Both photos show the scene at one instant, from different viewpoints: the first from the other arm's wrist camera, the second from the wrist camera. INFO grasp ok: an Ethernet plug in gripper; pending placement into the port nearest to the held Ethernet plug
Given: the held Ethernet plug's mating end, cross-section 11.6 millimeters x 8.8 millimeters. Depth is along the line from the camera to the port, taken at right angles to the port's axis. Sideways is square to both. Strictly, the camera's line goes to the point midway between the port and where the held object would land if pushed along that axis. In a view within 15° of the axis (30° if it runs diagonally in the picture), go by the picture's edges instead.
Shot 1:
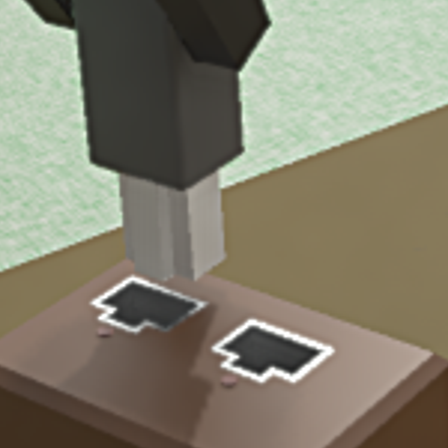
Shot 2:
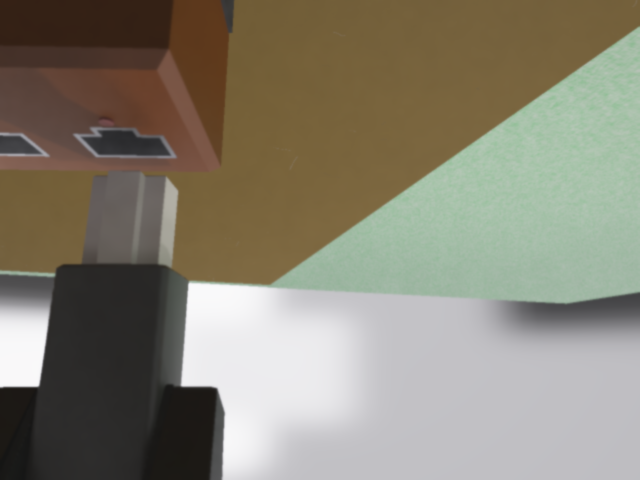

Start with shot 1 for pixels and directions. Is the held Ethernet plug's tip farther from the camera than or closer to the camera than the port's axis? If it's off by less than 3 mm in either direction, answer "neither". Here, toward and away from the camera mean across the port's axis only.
Farther
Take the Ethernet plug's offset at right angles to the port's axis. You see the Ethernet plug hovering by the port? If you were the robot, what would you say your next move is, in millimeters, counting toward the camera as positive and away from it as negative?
+4.2 mm
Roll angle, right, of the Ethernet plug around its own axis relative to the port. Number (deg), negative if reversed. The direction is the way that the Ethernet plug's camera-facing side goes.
2
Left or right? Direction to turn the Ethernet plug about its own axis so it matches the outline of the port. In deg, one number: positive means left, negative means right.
2
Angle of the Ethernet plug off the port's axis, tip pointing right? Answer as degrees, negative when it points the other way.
0
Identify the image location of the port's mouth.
(148, 303)
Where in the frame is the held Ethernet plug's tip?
(175, 260)
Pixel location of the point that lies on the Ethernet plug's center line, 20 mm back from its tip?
(164, 124)
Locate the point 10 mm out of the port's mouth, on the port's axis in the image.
(142, 237)
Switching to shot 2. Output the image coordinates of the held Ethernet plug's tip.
(137, 182)
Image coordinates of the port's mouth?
(127, 146)
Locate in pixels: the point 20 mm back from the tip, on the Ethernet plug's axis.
(124, 303)
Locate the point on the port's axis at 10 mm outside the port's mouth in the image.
(120, 207)
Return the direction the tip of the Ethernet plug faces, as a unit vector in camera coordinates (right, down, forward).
[0.00, -0.96, 0.27]
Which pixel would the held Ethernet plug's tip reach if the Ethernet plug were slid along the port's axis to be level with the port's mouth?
(139, 161)
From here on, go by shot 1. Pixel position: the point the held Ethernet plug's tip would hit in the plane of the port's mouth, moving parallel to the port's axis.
(177, 284)
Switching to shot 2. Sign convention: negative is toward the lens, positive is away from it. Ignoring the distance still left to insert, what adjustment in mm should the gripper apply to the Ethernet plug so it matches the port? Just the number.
-5.4
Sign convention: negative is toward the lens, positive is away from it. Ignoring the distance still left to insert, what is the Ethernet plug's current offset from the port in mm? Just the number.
5.4
